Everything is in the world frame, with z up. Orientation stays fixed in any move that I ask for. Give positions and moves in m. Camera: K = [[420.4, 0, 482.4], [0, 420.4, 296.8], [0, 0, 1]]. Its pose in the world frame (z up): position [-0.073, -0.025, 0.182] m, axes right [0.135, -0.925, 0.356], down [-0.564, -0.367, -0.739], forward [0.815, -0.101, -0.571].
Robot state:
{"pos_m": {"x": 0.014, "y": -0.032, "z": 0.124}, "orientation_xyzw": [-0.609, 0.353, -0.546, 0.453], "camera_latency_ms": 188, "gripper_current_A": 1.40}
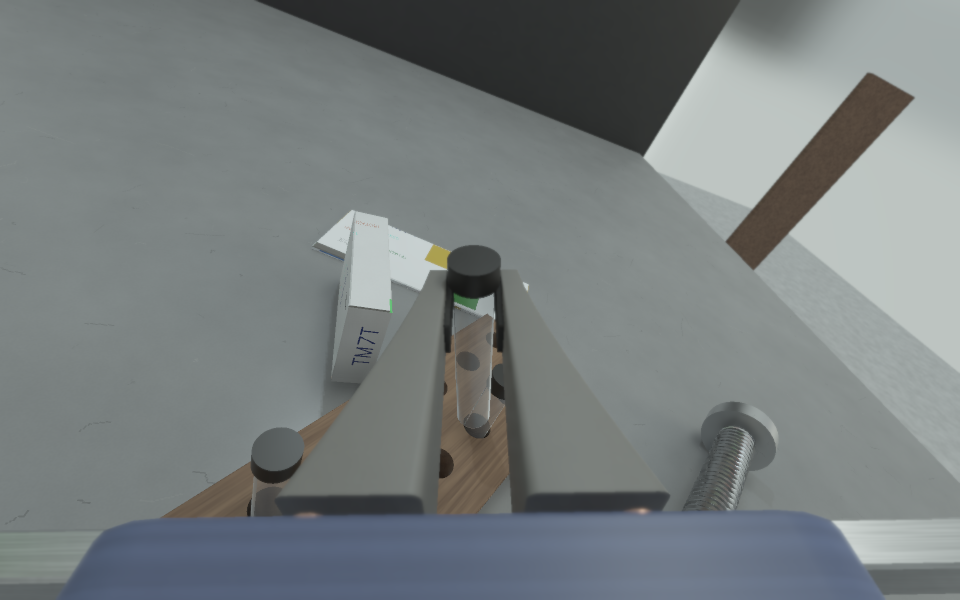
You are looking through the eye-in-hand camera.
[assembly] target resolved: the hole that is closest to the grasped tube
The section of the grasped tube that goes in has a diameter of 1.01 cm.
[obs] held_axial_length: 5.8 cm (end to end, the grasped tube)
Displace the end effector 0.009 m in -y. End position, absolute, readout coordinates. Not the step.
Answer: {"x": 0.014, "y": -0.041, "z": 0.124}

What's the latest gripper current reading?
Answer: 1.40 A
